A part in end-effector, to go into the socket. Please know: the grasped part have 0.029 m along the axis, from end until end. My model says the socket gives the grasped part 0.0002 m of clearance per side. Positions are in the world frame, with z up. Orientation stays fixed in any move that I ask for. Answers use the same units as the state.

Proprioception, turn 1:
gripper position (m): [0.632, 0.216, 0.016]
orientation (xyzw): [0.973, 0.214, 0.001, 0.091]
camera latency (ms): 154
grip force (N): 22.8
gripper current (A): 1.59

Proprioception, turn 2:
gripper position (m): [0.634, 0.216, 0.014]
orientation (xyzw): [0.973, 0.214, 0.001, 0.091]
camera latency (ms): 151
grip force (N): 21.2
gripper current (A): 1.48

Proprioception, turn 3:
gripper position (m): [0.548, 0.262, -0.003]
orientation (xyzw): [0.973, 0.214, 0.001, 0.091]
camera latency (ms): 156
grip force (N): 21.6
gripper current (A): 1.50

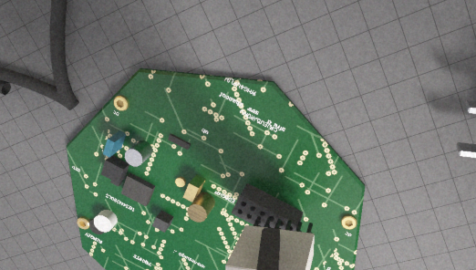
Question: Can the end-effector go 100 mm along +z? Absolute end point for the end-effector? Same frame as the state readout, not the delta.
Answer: [0.548, 0.262, 0.097]
